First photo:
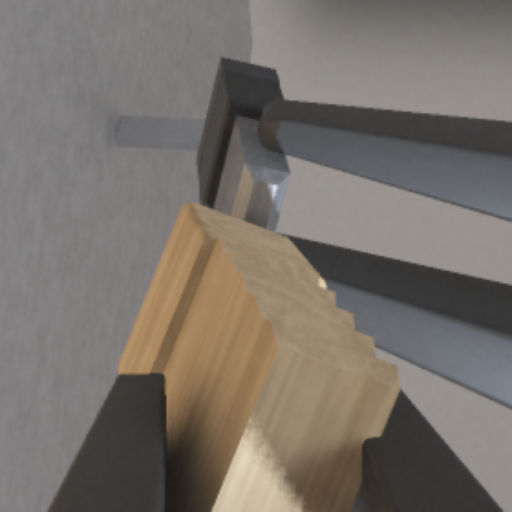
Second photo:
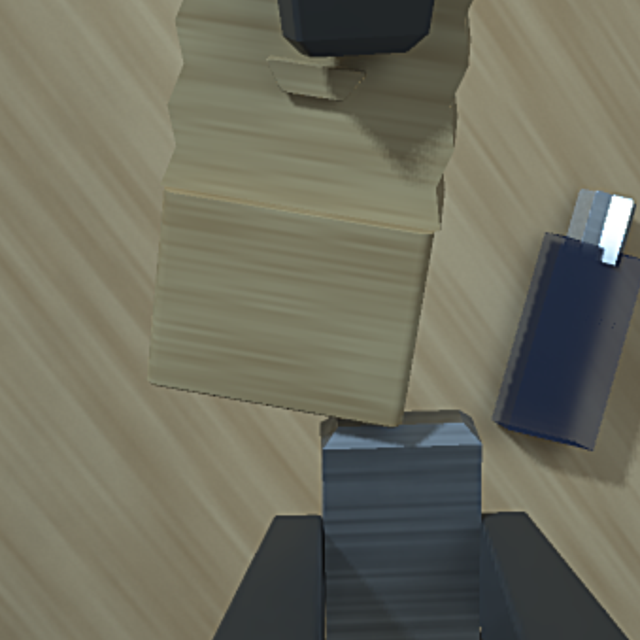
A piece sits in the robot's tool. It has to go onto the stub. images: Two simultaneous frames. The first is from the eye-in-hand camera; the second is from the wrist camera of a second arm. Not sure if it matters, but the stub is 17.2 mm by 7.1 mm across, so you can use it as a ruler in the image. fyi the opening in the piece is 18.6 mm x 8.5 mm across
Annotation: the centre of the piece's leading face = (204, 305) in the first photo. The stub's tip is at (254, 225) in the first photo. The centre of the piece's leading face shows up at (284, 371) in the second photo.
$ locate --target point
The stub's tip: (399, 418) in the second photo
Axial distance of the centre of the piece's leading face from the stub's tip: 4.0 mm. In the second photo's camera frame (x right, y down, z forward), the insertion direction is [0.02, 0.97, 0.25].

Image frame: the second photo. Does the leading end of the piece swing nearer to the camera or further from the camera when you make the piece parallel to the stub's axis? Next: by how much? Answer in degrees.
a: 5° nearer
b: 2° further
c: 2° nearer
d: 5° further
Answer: a
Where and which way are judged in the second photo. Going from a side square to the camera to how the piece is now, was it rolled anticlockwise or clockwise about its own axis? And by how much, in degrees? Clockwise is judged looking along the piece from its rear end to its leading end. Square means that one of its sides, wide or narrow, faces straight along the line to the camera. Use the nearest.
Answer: 6° clockwise
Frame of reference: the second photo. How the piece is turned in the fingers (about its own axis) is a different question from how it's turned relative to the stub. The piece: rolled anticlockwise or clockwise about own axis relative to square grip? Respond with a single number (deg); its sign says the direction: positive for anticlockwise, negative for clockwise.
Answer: -23
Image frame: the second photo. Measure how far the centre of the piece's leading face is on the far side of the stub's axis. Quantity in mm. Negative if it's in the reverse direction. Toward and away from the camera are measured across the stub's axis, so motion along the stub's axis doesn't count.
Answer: 4.3
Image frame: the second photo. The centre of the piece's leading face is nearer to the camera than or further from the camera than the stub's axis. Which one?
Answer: Further
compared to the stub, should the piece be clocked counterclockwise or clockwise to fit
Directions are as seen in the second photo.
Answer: counterclockwise
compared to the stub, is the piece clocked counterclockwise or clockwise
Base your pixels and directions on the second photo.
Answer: clockwise
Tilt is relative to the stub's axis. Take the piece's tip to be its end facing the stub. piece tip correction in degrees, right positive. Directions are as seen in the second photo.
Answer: 9
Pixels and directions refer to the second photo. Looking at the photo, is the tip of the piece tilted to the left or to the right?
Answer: To the left.
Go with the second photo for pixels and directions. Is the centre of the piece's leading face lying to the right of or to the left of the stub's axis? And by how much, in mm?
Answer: 12.7 mm left
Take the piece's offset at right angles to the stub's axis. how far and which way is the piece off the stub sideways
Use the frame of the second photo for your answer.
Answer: 12.7 mm left
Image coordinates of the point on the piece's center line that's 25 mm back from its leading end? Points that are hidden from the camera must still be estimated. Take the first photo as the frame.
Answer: (231, 364)
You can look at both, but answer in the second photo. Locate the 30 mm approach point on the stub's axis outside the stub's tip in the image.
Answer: (398, 150)
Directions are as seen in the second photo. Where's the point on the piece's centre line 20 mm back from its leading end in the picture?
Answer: (306, 204)
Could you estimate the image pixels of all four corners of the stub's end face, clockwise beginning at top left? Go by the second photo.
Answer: (336, 413), (458, 409), (463, 422), (338, 426)
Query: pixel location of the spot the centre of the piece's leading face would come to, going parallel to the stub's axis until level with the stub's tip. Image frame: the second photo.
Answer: (285, 404)
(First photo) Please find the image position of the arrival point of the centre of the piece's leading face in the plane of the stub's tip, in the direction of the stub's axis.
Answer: (204, 294)
